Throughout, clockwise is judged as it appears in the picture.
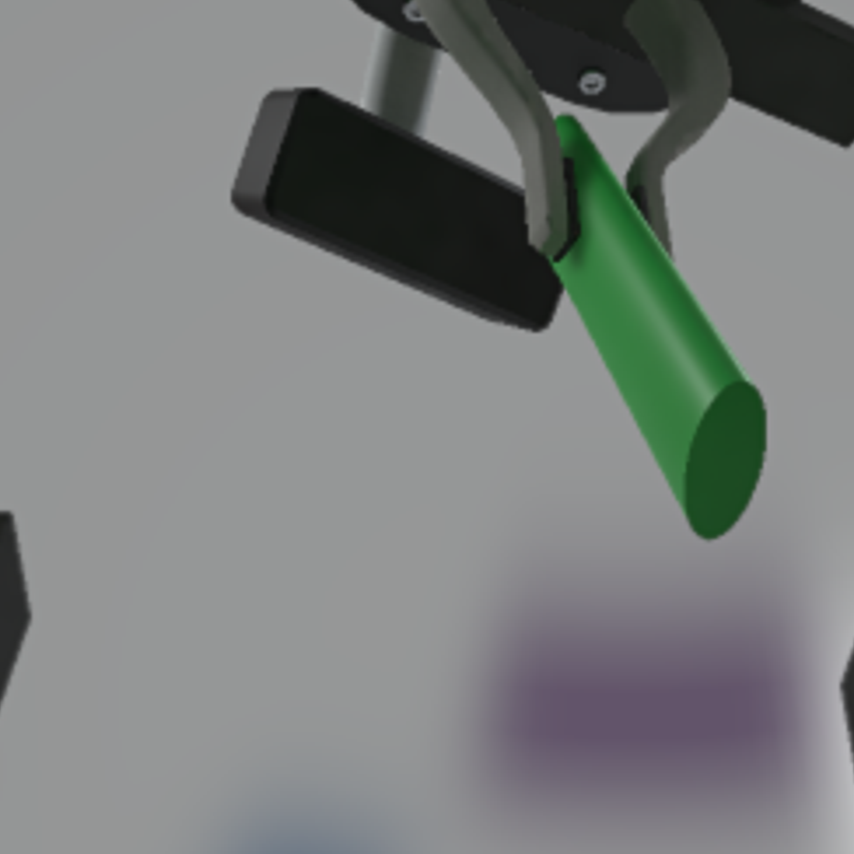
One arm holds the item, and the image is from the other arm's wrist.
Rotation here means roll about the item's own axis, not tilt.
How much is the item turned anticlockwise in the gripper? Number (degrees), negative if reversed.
20
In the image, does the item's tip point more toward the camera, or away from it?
Toward
